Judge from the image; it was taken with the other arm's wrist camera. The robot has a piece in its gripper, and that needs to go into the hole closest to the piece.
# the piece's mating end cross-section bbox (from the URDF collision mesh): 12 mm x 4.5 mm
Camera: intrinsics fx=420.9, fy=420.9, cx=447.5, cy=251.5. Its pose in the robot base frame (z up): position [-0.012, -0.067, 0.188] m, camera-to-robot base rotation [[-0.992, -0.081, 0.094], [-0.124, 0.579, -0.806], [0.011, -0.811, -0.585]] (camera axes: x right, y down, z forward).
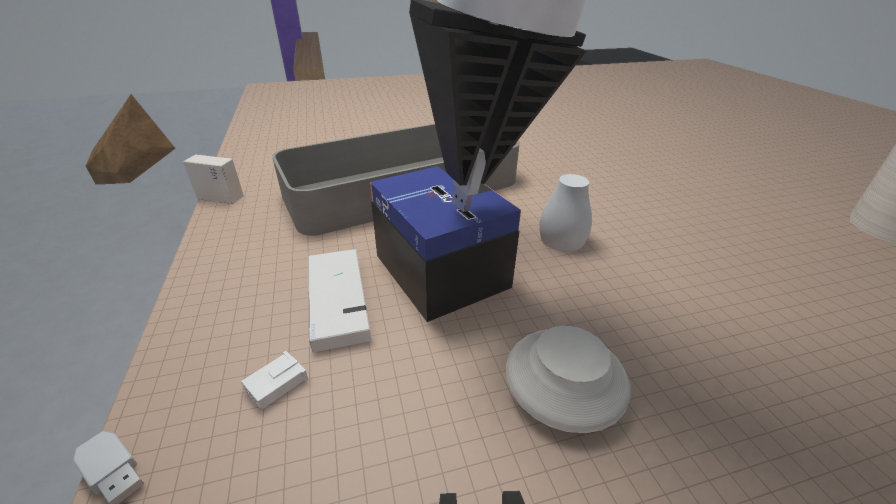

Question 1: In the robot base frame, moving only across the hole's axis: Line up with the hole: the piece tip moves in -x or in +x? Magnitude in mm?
3.9 mm -x
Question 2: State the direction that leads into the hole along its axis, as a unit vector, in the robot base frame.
[0.00, 0.00, -1.00]
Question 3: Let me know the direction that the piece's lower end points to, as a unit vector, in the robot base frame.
[0.19, 0.03, -0.98]
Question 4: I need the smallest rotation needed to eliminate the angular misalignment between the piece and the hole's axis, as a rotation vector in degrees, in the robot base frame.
[-2, 11, 0]
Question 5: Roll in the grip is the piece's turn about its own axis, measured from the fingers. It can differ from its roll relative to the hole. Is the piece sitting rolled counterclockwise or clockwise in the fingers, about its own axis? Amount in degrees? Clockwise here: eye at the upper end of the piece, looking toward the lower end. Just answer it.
5° counterclockwise
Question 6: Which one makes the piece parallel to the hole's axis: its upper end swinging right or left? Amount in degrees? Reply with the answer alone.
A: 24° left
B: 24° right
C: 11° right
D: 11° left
D
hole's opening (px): [466, 213]
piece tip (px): [459, 206]
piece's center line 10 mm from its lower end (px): [463, 191]
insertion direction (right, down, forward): [-0.01, 0.81, 0.58]
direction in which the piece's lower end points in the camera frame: [-0.20, 0.80, 0.57]
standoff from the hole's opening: 4.0 mm
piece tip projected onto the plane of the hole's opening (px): [459, 212]
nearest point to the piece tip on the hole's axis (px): [466, 207]
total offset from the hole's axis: 4.0 mm
